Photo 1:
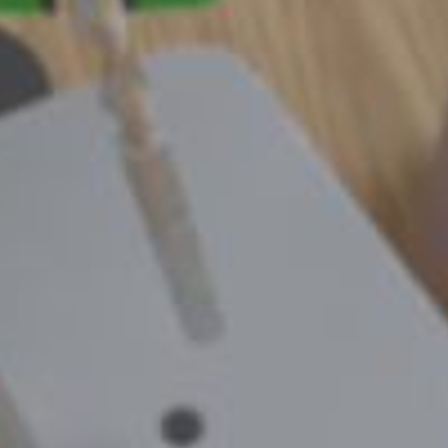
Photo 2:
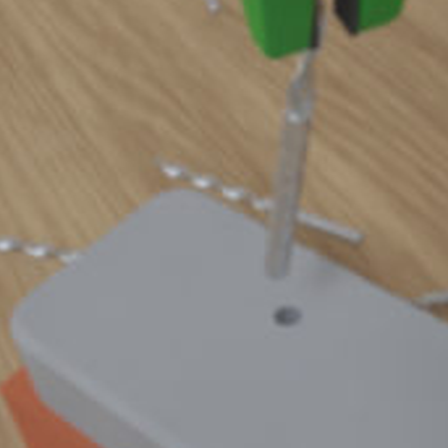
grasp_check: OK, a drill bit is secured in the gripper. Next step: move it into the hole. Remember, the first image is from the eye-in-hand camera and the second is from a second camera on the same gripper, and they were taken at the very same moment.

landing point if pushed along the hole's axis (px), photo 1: (201, 401)
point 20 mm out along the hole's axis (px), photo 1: (184, 316)
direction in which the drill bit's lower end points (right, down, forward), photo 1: [0.23, 0.50, 0.84]
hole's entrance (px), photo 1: (180, 425)
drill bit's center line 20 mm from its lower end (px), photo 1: (162, 205)

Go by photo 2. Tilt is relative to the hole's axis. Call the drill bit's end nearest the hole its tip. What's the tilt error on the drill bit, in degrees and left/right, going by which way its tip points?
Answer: 11° left

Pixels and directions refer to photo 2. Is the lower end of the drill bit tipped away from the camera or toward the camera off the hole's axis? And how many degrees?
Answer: 4 degrees toward
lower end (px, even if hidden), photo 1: (205, 328)
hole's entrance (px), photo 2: (288, 313)

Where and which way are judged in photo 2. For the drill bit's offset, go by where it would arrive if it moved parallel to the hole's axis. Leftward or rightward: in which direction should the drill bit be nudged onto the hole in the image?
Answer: Rightward

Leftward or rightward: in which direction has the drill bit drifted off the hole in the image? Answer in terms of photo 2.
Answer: Leftward
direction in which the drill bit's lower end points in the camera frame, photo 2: [-0.14, 0.75, 0.64]

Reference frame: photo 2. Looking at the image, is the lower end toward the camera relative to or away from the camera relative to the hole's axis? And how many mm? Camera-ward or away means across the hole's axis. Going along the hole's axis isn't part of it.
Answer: 3.2 mm toward

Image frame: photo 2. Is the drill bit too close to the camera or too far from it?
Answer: Too close
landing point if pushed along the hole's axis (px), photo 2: (282, 329)
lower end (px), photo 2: (275, 272)
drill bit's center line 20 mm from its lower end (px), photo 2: (290, 168)
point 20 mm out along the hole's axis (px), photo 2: (278, 228)

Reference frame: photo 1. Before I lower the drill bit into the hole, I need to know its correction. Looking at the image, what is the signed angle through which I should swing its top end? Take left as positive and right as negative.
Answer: -12°

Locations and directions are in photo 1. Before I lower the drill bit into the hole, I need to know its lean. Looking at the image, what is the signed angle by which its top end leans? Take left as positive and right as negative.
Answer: 12°
